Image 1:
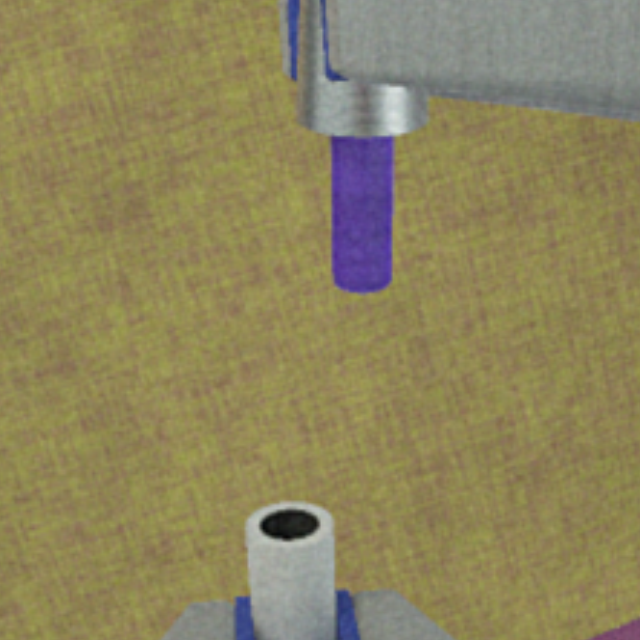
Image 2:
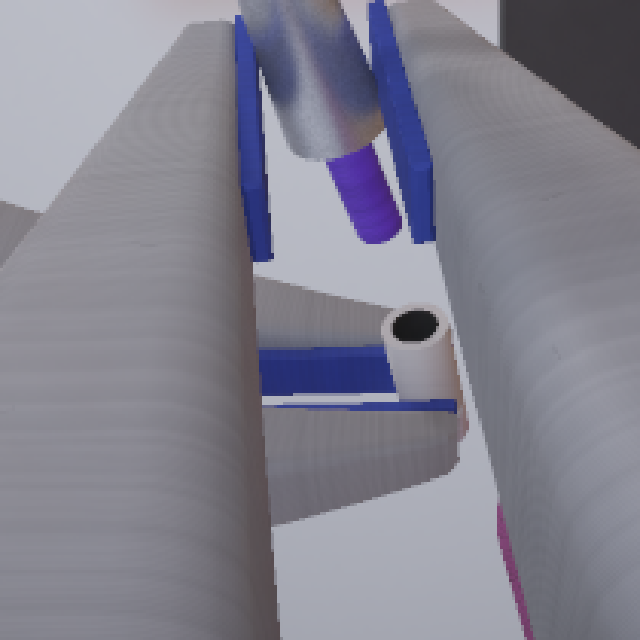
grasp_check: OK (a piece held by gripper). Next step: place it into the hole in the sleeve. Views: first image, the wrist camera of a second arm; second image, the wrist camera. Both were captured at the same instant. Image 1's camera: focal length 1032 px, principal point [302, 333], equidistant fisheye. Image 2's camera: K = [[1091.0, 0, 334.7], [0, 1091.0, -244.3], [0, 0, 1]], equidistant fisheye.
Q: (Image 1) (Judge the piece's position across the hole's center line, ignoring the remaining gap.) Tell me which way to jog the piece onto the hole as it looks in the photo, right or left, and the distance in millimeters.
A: Left, 7.6 millimeters
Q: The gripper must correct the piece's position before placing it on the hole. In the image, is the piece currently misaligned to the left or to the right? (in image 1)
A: To the right
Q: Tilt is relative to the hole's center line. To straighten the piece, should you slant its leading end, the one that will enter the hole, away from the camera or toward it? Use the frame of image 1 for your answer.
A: toward
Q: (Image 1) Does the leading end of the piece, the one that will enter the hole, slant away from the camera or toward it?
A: away
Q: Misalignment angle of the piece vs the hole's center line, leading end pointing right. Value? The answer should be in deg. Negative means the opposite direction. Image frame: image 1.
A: -1
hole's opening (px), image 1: [289, 524]
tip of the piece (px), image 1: [362, 281]
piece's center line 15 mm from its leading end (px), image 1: [362, 120]
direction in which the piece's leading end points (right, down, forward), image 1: [0.02, 0.88, 0.47]
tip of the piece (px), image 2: [380, 228]
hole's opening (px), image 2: [414, 326]
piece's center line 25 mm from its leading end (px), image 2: [307, 51]
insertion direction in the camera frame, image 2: [0.19, 0.94, 0.28]
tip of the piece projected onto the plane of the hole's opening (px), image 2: [414, 369]
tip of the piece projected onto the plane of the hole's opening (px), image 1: [365, 519]
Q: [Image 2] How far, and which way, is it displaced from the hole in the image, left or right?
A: 1.3 mm left
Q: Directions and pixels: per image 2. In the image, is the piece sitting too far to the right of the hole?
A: No
